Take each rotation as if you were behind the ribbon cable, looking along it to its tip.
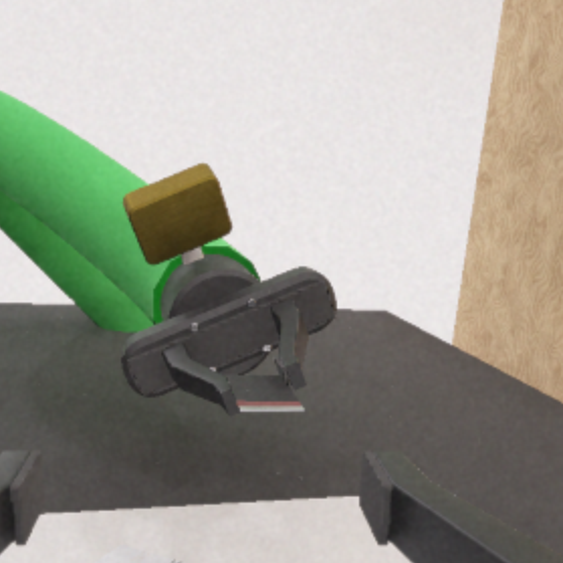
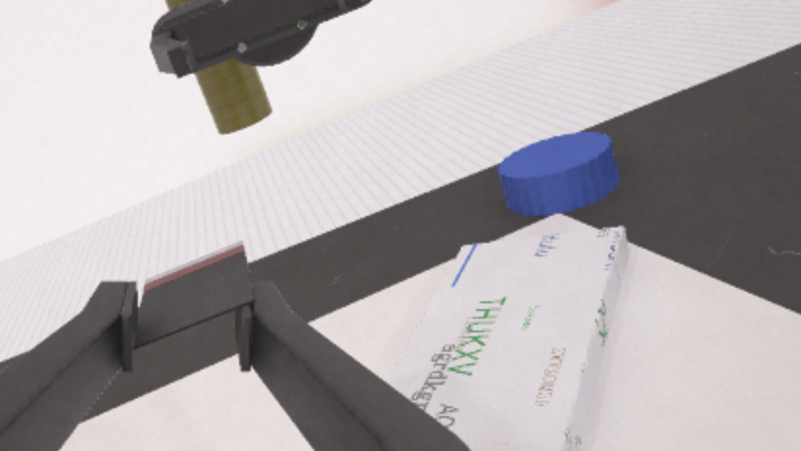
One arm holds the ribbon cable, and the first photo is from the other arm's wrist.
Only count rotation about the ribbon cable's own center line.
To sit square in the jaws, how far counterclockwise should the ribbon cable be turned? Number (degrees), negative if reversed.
-23
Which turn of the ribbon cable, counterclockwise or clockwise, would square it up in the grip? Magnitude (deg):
23 degrees clockwise
